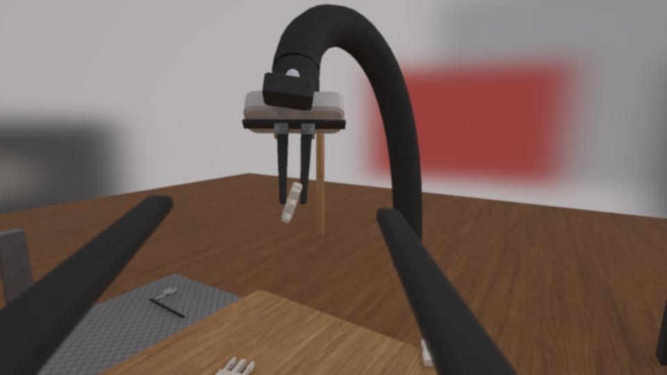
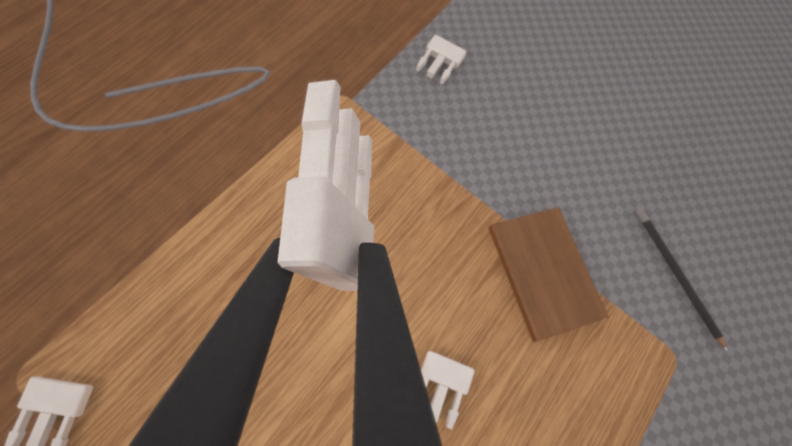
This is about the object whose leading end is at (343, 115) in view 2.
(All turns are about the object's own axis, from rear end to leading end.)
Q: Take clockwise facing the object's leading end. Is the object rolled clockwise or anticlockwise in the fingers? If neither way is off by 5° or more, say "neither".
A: Clockwise

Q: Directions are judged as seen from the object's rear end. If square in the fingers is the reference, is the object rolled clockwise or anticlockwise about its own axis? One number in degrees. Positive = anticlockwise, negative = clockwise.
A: 20

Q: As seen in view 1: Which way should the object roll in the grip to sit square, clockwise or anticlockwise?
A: Anticlockwise

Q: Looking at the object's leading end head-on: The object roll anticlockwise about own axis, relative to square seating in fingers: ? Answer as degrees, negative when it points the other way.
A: -20
